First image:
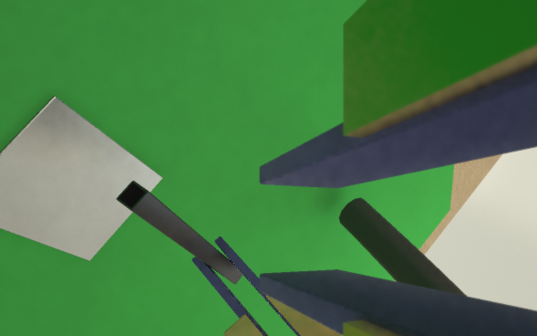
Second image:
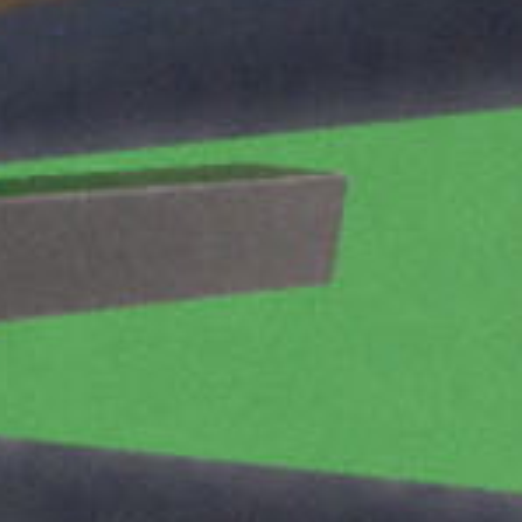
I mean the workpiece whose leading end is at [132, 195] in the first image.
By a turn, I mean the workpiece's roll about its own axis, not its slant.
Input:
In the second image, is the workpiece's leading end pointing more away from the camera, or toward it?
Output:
away

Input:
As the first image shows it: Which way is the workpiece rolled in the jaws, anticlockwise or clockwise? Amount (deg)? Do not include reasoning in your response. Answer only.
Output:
11° anticlockwise

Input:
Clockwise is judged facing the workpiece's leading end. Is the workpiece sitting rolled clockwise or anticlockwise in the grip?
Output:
anticlockwise
